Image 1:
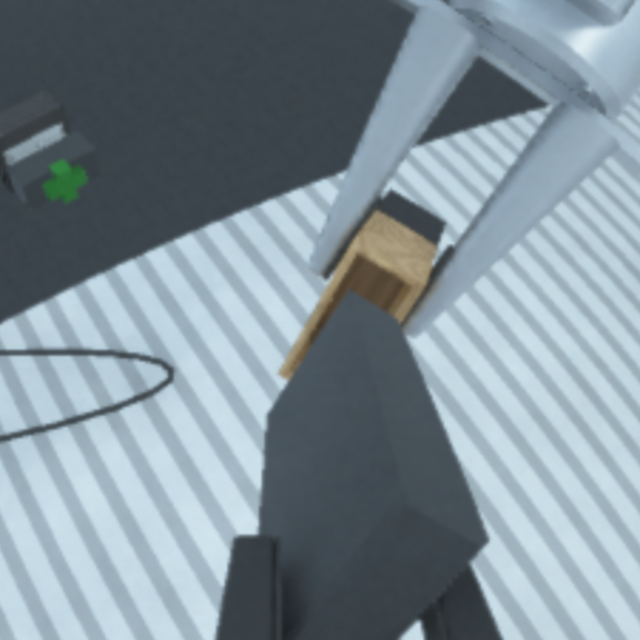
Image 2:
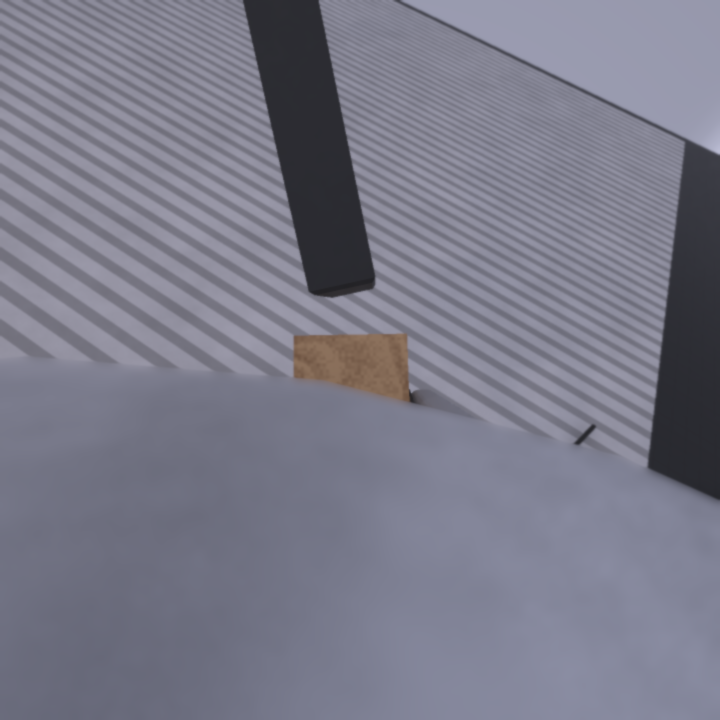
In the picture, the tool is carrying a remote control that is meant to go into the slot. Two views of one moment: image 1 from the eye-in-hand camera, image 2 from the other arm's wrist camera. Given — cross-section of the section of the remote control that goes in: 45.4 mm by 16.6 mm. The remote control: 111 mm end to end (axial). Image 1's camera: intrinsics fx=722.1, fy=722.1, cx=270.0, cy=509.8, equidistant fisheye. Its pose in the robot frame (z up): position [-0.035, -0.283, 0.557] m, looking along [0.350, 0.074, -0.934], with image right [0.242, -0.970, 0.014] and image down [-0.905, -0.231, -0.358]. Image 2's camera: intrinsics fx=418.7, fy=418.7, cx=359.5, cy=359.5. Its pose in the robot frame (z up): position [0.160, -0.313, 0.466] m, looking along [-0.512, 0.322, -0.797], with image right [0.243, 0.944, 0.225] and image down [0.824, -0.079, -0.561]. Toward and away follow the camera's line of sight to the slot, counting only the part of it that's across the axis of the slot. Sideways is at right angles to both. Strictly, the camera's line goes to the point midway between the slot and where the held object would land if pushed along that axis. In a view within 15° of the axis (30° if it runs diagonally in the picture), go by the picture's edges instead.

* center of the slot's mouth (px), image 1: [346, 332]
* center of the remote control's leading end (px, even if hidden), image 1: [330, 366]
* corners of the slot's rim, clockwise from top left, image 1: [355, 254], [412, 288], [338, 402], [287, 372]
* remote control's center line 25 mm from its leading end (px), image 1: [335, 400]
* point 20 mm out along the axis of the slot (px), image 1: [331, 360]
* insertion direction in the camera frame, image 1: [0.30, -0.61, 0.73]
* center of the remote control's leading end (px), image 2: [348, 291]
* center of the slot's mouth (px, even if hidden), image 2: [351, 351]
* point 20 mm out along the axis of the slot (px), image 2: [350, 282]
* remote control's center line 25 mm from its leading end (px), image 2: [330, 205]
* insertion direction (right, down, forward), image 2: [0.02, 0.99, -0.12]
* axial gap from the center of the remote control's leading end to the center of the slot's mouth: 18.1 mm
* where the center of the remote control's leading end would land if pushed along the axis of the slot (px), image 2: [349, 352]
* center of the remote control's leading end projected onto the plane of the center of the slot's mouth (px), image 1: [343, 340]
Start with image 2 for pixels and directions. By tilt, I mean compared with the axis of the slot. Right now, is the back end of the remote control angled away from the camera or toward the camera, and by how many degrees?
Toward the camera, 14 degrees
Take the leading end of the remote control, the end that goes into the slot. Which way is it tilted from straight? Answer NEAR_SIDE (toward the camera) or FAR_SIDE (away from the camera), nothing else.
FAR_SIDE
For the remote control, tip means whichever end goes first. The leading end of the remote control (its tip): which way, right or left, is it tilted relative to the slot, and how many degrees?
Right, 11°
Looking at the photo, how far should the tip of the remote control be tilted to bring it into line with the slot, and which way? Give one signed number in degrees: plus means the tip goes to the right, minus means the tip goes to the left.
-11°
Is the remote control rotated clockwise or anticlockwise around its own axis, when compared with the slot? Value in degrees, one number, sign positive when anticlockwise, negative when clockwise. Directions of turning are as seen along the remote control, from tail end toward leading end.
-4
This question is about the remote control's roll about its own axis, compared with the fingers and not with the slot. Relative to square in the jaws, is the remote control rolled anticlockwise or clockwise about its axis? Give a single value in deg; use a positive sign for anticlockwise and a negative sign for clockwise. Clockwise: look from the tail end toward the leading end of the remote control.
-30
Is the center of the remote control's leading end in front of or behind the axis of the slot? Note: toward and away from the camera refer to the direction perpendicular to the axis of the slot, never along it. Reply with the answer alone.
behind
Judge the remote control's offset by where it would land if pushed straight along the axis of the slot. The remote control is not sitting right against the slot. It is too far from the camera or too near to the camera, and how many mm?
Too far from the camera, by 3.0 mm.
